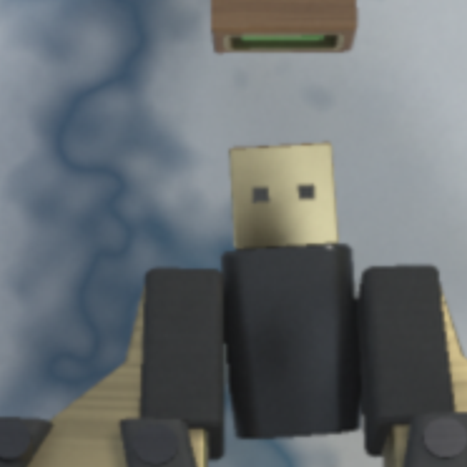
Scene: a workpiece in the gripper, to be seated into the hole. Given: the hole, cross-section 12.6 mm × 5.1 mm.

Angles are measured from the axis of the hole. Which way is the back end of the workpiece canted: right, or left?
It's canted right.
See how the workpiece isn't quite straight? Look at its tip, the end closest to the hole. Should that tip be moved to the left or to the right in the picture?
Right
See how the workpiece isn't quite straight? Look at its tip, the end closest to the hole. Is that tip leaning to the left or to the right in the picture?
Left
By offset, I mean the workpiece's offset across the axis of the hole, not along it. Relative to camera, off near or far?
Far
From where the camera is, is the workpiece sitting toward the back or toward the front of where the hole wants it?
back
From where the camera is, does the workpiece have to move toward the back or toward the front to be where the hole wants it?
front
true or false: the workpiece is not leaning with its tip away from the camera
true
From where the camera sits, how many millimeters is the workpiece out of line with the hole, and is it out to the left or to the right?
0.7 mm, to the left
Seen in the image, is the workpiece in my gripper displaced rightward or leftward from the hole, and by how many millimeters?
Leftward, 0.7 mm
